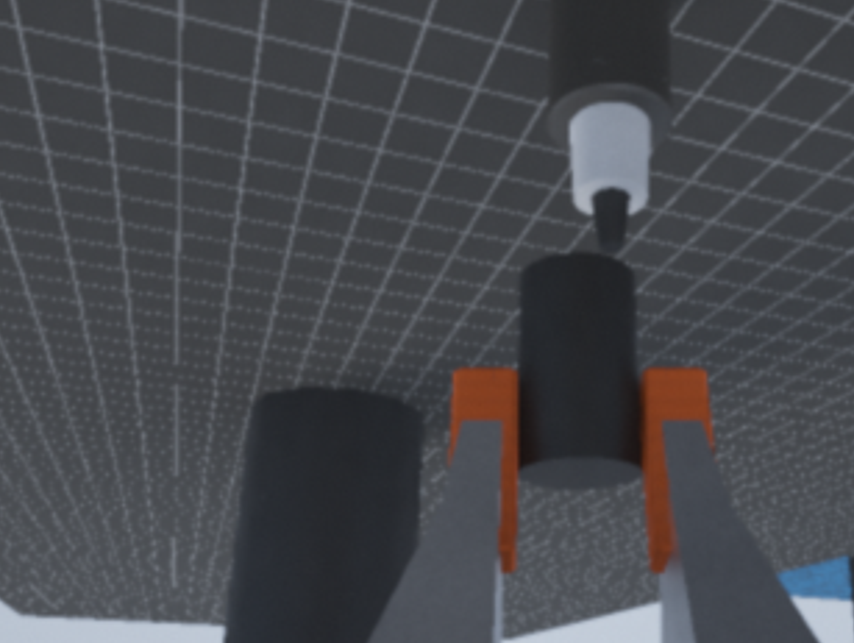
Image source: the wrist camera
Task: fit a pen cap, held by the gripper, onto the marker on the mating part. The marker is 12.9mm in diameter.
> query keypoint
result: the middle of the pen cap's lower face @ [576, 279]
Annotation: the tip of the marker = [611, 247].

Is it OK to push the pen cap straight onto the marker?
No. Move the pen cap 5 mm right and 2 mm away from the camera. Then guide it straight on.

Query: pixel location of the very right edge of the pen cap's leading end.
[635, 277]

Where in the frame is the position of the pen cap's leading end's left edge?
[518, 281]

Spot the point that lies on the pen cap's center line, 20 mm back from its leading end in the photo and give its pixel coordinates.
[578, 404]

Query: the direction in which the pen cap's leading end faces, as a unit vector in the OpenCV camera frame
[0.00, -0.95, 0.31]

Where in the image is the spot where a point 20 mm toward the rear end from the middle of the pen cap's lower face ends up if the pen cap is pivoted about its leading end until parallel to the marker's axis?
[576, 404]

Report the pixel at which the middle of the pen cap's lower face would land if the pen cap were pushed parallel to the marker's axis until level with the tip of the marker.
[576, 240]
